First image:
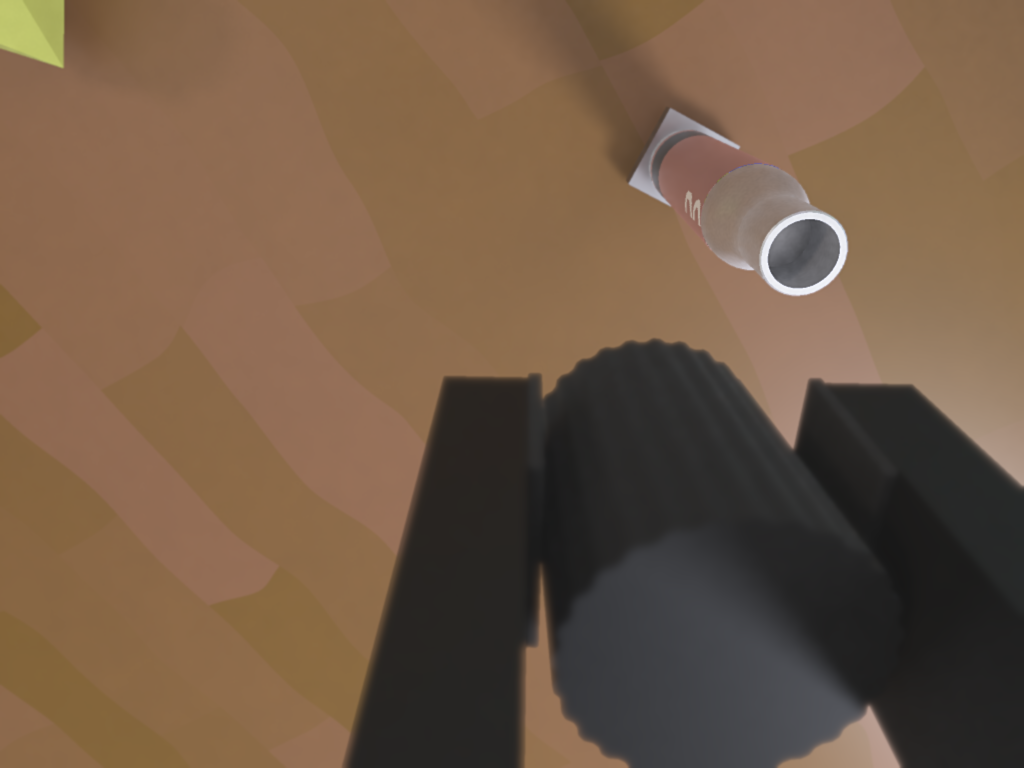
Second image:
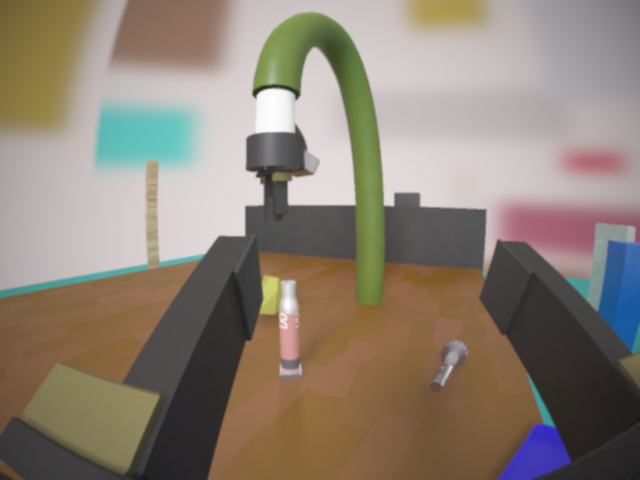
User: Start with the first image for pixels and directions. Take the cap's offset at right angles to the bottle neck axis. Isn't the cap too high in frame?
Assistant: No

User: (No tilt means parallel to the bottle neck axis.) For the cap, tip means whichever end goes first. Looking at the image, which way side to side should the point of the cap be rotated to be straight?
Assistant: Right

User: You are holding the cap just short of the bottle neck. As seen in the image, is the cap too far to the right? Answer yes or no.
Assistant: No
